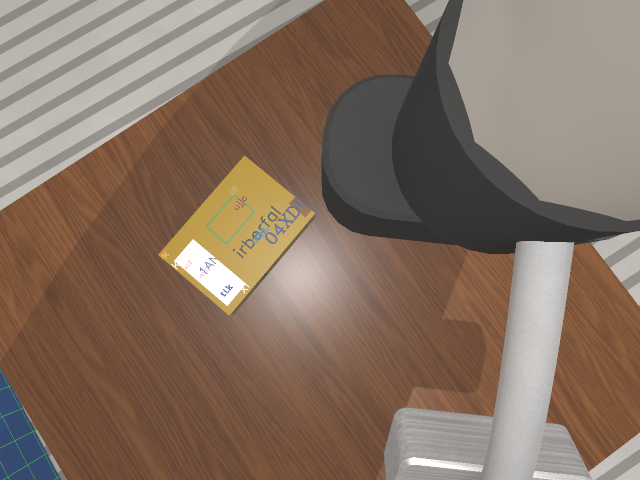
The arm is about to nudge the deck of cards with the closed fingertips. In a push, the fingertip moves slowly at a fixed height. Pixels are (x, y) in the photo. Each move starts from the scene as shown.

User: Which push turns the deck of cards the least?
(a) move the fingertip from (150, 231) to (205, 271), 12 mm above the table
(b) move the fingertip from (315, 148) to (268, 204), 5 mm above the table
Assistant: (b)
